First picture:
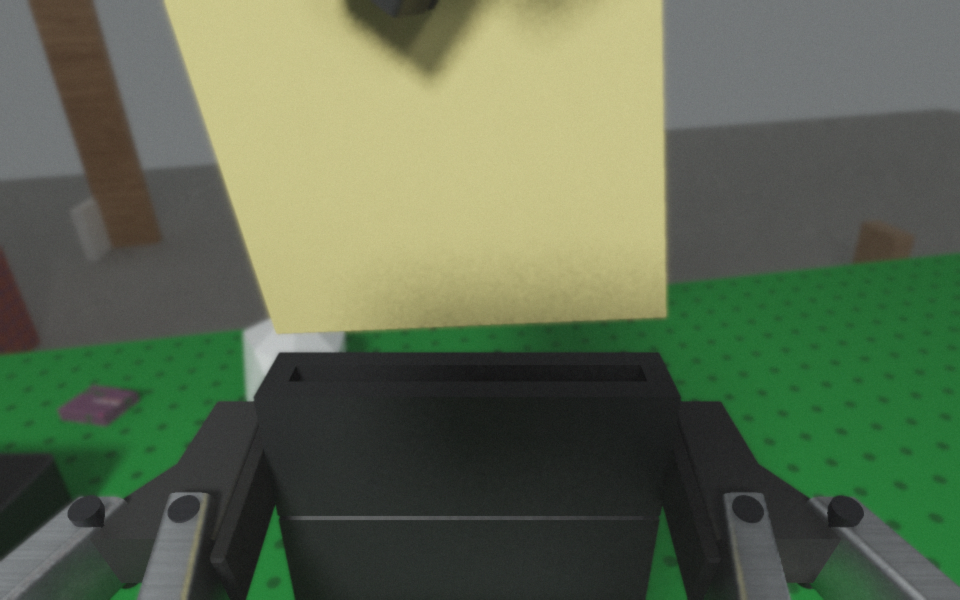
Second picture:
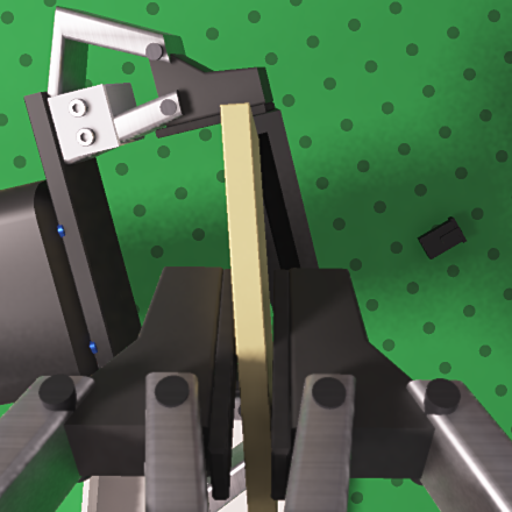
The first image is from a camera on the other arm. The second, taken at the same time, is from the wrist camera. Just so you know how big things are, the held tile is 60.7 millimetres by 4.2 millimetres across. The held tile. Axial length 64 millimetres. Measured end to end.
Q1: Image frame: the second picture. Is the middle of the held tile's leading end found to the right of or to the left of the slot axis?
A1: Left
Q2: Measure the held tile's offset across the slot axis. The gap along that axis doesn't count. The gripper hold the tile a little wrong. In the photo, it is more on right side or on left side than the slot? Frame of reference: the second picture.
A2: Left side
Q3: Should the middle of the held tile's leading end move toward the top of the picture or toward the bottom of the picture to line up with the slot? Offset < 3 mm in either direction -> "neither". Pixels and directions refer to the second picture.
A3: neither
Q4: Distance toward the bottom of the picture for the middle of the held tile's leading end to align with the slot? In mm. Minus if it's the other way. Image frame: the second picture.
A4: -0.8
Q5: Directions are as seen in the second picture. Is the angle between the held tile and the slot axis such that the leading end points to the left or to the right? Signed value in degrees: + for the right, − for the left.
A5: +1
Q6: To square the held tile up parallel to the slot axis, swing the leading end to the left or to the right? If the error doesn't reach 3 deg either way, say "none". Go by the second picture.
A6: none
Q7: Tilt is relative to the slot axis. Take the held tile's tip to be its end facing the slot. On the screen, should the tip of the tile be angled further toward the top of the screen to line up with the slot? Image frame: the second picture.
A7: Yes
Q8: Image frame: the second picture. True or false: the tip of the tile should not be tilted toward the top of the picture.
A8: False
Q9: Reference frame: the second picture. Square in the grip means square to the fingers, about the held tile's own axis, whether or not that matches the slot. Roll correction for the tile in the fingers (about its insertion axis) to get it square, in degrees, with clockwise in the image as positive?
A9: 5°
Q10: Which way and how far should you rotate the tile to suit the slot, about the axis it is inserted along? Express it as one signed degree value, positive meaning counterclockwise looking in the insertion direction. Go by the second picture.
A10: +10°
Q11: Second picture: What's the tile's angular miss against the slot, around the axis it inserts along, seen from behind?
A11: 10 degrees clockwise
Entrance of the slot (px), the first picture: (468, 373)
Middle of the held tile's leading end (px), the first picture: (460, 320)
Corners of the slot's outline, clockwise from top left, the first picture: (296, 365), (640, 365), (647, 381), (288, 381)
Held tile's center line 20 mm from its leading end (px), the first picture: (437, 195)
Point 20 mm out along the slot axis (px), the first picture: (466, 268)
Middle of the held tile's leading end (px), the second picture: (258, 268)
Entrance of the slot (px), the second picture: (286, 251)
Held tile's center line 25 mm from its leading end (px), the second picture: (255, 281)
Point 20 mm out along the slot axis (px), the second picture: (290, 270)
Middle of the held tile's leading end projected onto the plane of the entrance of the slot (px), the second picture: (258, 255)
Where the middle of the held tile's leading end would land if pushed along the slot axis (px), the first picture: (461, 397)
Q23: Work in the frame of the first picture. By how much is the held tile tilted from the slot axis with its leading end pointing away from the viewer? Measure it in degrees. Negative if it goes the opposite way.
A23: -1
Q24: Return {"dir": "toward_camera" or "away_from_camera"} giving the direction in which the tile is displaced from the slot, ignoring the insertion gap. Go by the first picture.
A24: {"dir": "toward_camera"}
